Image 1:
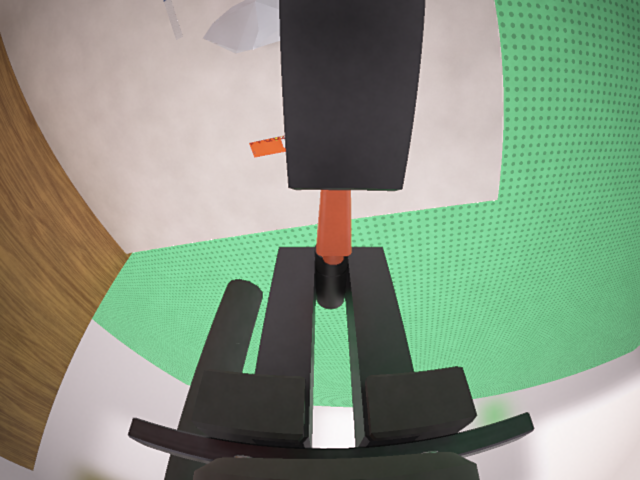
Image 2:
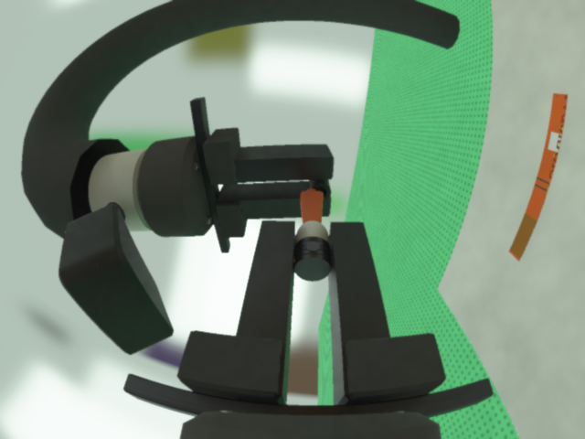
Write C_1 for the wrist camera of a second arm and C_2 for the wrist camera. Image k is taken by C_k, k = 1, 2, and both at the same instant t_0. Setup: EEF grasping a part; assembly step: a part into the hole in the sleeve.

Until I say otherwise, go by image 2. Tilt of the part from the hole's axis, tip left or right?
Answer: Right

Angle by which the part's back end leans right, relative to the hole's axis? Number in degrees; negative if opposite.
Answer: -2
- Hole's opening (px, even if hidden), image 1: x=331, y=248
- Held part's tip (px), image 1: x=333, y=257
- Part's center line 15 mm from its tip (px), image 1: x=334, y=217
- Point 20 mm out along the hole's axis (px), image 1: x=332, y=193
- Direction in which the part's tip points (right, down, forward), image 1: [0.00, 0.76, 0.64]
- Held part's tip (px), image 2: x=311, y=193
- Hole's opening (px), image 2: x=320, y=192
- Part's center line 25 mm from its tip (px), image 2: x=312, y=223
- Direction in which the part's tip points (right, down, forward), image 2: [0.04, -0.58, 0.81]
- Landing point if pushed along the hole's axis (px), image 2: x=311, y=193
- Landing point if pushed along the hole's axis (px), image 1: x=333, y=258
